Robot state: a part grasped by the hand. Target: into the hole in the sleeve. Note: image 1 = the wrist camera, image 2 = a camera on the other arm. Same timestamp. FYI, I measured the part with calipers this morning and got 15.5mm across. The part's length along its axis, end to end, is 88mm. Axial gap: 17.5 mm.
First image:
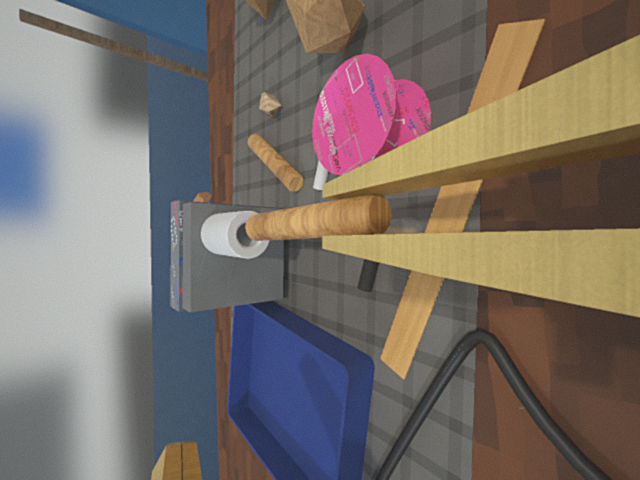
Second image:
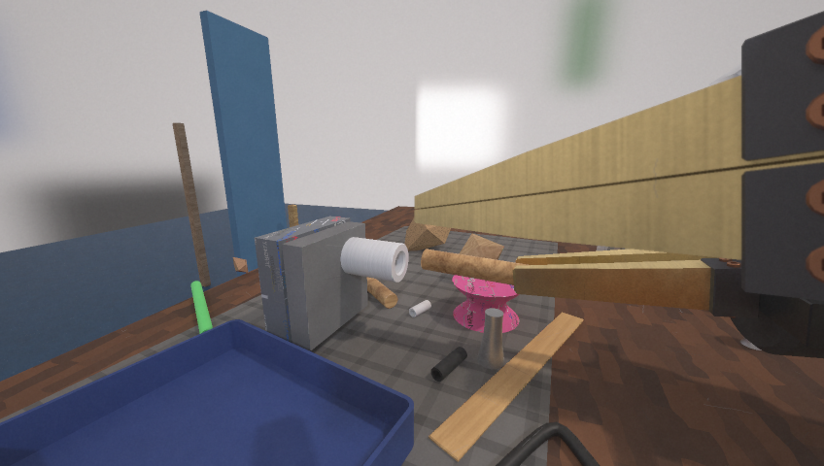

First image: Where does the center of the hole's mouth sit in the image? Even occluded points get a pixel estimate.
(249,234)
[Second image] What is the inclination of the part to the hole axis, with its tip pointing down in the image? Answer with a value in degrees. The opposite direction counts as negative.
-1
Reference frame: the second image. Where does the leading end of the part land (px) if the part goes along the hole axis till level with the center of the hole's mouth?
(402,255)
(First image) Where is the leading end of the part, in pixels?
(256,227)
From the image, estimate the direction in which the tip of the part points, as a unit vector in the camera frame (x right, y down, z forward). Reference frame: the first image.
[-0.67, 0.03, 0.74]
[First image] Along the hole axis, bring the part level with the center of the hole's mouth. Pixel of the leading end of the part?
(243,227)
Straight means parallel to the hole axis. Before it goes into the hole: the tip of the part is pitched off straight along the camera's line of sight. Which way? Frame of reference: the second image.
Toward the lens
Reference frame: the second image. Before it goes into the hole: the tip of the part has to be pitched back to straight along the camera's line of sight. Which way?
Away from the lens
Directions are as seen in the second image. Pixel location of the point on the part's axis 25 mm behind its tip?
(456,264)
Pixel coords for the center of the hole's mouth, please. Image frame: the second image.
(400,263)
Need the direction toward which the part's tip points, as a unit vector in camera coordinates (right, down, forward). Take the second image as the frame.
[-0.93, -0.13, 0.34]
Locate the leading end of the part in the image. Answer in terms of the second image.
(423,258)
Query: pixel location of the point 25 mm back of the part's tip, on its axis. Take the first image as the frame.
(281,224)
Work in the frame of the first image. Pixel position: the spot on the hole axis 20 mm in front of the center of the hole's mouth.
(265,235)
